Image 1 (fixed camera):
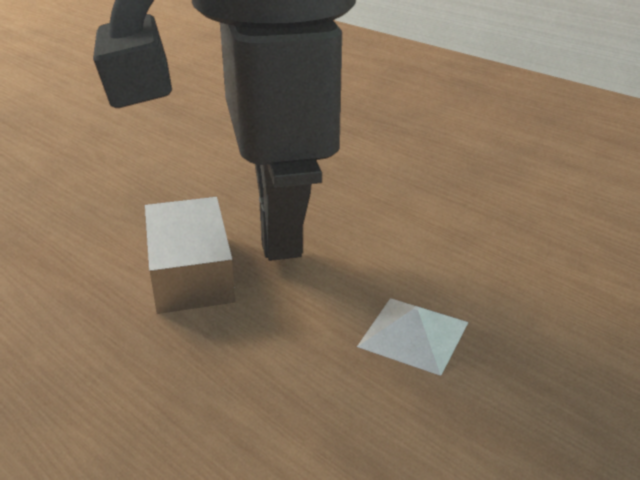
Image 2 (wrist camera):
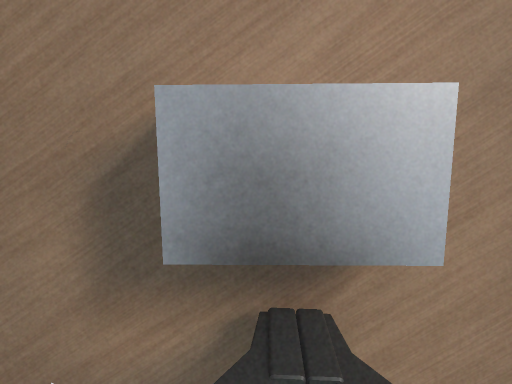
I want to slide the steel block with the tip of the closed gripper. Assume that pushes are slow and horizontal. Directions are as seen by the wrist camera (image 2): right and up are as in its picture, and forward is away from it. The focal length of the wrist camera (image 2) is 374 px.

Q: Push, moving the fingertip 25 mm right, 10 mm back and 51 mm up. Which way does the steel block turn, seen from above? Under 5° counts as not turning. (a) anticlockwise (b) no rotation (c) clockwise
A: a
